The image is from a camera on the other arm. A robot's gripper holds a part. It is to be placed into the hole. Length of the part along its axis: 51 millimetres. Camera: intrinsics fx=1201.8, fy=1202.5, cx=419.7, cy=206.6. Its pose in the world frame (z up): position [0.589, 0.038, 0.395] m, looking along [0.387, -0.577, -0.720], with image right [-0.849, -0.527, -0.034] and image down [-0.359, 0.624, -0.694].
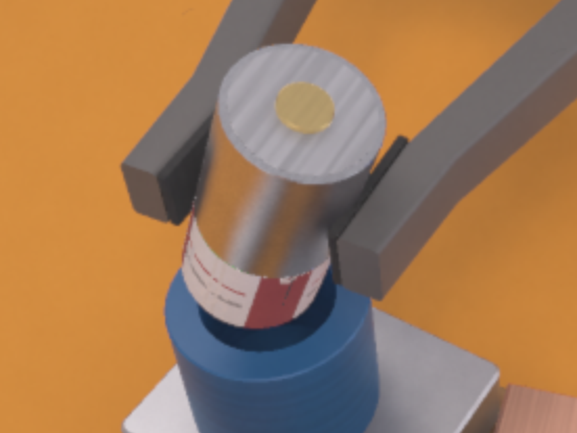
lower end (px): [251, 265]
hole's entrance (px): [267, 296]
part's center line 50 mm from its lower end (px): [304, 110]
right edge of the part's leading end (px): [319, 259]
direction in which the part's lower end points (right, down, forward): [-0.27, 0.51, 0.82]
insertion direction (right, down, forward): [0.03, 0.69, 0.72]
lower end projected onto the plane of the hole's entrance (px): [262, 316]
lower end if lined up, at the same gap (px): [257, 244]
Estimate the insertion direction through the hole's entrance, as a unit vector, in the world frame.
[0.00, 0.00, -1.00]
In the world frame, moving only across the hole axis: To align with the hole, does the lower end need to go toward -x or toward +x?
+x
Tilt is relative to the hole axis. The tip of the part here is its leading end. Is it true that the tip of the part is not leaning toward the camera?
Yes
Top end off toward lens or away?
toward
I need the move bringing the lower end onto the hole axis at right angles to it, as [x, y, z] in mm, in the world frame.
[2.3, -4.6, 0.0]
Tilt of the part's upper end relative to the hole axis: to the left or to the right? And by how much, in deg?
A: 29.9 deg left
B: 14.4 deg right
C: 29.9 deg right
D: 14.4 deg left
B
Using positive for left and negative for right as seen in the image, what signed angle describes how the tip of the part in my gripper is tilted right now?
14.4°
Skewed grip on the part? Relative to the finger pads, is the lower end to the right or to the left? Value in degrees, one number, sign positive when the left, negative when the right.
21.2
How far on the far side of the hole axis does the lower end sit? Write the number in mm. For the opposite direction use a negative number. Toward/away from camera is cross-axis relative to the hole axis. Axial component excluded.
-4.8
